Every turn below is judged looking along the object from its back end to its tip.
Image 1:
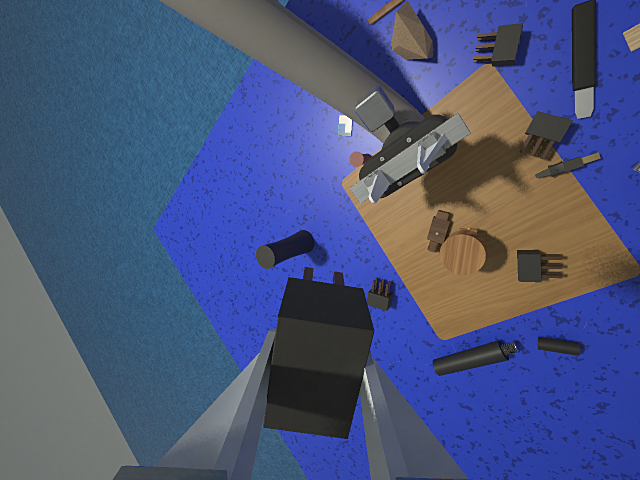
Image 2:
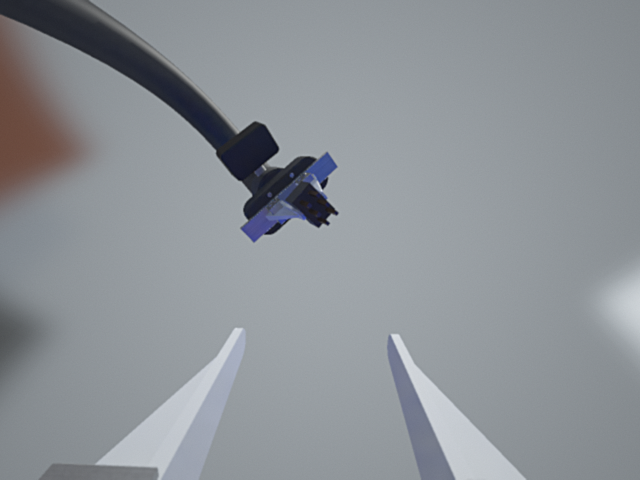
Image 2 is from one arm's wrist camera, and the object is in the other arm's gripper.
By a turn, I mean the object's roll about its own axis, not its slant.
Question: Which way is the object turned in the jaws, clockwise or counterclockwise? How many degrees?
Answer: Clockwise, 7°
